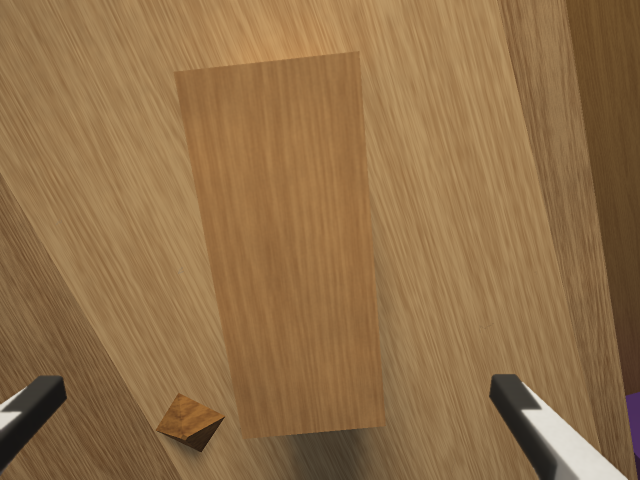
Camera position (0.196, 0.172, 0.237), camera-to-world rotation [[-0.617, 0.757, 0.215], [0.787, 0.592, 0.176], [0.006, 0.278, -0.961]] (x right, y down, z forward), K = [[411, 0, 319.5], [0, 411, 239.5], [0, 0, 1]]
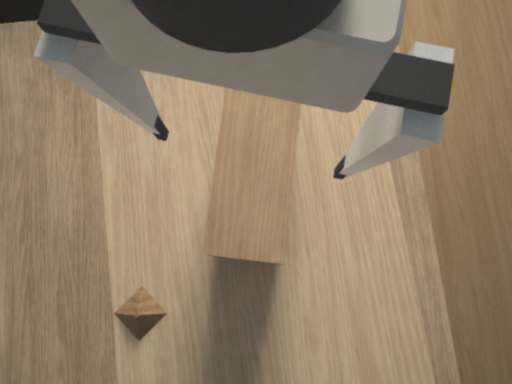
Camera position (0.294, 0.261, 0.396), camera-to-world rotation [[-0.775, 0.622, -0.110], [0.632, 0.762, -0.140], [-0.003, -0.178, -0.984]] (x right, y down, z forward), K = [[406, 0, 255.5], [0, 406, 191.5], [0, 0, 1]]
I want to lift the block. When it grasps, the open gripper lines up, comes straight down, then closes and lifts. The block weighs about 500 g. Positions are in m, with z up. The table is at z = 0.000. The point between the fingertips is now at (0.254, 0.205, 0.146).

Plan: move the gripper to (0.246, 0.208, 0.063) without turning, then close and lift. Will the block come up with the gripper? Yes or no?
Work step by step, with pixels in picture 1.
Open fingertips: (190, 263) and (432, 262)
Their height above the table: 0.063 m
Way in: clear.
The fingers overlap it by 0.025 m from their tips.
Width at the pads: 0.062 m
Once gripped, the pads press on it about 5° from head-on.
Weight: about 500 g
Center of mass: (298, 239), 0.006 m horizontally from the middle of where it's gripped
The pads can hold that.
Answer: Yes

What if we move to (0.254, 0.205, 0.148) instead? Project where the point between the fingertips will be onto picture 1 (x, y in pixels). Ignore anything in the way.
(278, 390)
